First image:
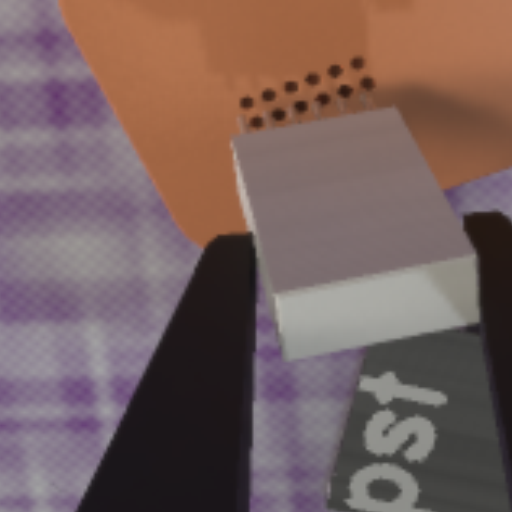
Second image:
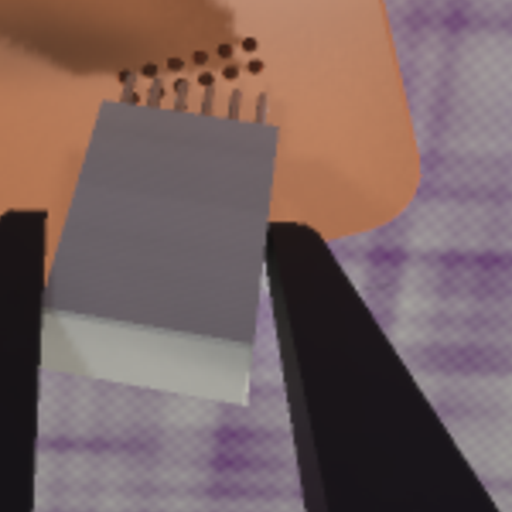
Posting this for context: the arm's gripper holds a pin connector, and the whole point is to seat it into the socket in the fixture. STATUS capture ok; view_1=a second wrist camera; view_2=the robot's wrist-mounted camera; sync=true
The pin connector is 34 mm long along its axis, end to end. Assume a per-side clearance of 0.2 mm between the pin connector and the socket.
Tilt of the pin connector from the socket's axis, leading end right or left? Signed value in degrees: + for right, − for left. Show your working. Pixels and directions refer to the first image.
Leading end at x=305, y=119
30 mm back along its center line: x=369, y=281
If it were straight, that would be at x=286, y=322
The difference has a component of 78.8 px right
At about 12.32 px/mm, that's 78.8 / 12.32 = 6.4 mm
Its rear end leans asin(6.4 / 30) = 12° that way, so its leading end points left
Final answer: -12
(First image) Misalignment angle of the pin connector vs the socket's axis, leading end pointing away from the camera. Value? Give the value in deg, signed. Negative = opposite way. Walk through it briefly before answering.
Leading end at x=305, y=119
30 mm back along its center line: x=369, y=281
If it were straight, that would be at x=286, y=322
The difference has a component of 41.1 px closer to the camera
At about 10.09 px/mm, that's 41.1 / 10.09 = 4.1 mm
Its rear end leans asin(4.1 / 30) = 8° that way, so its leading end points farther from the camera
Final answer: +8
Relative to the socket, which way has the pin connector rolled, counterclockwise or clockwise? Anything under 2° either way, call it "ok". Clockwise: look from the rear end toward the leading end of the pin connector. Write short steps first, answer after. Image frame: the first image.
Across its leading end, its midline runs from x=243, y=130 to x=366, y=108
Matched to the socket, that would run from x=249, y=147 to x=361, y=91
So it's rolled about 18° clockwise
Final answer: Clockwise
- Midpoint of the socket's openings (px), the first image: x=307, y=93
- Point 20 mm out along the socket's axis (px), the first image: x=296, y=210
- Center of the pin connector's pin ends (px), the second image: x=196, y=98
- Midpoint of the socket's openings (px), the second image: x=190, y=72
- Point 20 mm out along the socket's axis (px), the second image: x=218, y=187
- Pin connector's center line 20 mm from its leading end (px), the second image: x=167, y=235
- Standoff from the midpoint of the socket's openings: 5.0 mm
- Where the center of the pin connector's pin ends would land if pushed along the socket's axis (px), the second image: x=189, y=72
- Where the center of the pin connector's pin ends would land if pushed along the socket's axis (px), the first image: x=307, y=93
